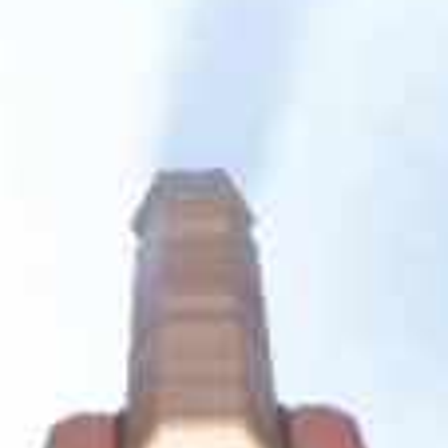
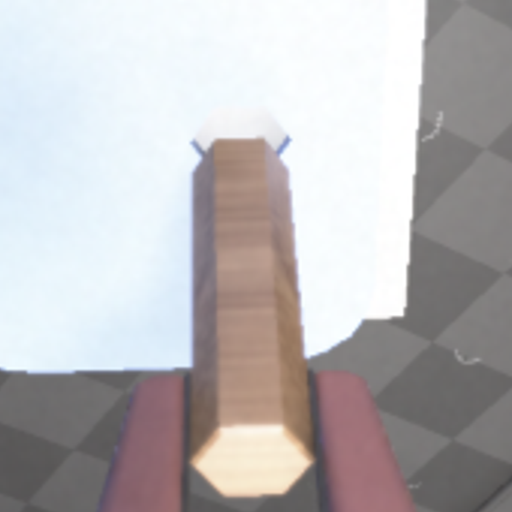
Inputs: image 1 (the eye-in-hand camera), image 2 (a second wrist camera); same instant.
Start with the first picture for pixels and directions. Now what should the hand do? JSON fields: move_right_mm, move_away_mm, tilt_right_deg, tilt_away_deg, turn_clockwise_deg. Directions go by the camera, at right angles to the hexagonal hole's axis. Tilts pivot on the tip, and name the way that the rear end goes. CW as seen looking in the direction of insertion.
{"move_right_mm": -0.2, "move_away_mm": -0.1, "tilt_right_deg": 0, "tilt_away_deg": 0, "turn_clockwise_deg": 0}
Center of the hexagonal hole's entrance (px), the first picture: (192, 223)
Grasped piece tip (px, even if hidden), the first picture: (195, 245)
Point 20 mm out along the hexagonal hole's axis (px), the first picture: (195, 299)
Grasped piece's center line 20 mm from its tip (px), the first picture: (198, 328)
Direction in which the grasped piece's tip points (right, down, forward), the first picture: [0.03, -0.26, 0.96]
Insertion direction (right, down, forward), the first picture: [0.03, -0.26, 0.96]
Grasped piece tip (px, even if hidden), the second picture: (240, 168)
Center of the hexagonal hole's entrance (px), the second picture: (240, 141)
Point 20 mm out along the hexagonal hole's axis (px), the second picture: (244, 239)
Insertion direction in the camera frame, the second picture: [0.01, -0.60, 0.80]
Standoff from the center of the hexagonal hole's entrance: 6.1 mm
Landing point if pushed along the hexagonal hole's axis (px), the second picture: (239, 141)
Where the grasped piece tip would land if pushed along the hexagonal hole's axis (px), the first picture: (194, 224)

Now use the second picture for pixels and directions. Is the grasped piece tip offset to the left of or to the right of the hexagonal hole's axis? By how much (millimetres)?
0.2 mm left
